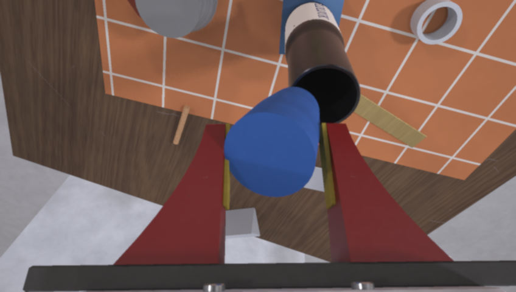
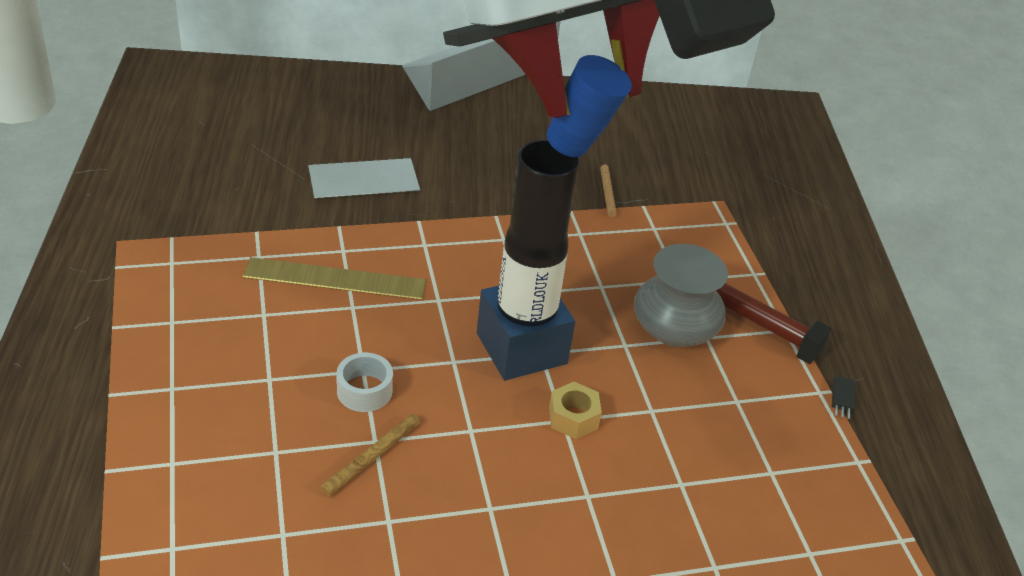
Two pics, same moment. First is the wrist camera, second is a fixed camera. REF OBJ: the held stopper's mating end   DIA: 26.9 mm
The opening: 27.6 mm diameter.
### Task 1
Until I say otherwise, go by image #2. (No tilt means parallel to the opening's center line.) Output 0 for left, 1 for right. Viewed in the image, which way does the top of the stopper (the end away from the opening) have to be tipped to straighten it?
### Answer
0

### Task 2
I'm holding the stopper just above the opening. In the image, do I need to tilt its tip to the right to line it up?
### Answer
Yes

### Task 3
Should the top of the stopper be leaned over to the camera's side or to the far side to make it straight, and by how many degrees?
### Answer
To the far side, 4 degrees.

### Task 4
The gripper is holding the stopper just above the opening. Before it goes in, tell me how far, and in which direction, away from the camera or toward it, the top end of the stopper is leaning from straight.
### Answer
4 degrees, toward the camera

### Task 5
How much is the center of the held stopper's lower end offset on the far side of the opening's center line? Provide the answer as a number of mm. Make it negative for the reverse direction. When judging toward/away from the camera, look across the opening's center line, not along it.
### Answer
11.2

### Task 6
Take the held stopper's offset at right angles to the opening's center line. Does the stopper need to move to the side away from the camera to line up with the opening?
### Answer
No

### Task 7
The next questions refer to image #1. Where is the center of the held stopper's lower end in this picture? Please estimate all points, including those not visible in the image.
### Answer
x=293, y=112

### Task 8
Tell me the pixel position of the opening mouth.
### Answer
x=323, y=98

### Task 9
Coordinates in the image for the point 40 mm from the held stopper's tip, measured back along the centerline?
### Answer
x=271, y=151

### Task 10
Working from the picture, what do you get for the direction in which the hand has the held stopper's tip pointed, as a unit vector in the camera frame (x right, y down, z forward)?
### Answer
[0.29, -0.41, 0.86]

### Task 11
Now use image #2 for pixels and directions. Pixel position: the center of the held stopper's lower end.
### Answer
x=567, y=140

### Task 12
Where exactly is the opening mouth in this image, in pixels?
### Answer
x=548, y=157

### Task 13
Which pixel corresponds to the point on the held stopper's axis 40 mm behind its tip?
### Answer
x=600, y=81

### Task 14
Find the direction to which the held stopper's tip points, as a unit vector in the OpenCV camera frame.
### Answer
[-0.37, 0.61, 0.70]

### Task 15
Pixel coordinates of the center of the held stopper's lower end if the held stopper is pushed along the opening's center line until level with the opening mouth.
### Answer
x=566, y=146

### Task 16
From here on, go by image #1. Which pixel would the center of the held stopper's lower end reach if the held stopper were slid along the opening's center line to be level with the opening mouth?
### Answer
x=293, y=108

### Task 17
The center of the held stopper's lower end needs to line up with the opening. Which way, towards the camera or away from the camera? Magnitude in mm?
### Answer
towards, 2.6 mm

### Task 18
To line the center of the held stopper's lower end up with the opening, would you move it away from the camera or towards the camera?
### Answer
towards

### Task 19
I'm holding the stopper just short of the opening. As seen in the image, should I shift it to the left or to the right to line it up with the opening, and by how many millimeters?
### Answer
To the right, 13.4 mm

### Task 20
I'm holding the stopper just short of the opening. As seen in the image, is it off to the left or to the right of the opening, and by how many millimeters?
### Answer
To the left, 13.4 mm
